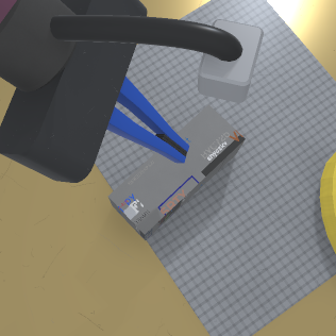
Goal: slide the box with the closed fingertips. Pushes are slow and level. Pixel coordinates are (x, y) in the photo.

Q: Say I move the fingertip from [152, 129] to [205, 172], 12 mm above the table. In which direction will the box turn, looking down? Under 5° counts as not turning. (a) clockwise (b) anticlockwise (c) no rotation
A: a

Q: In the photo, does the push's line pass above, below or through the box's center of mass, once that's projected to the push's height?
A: Above it

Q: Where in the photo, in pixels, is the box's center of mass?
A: [176, 173]

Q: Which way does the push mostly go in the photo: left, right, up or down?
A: right
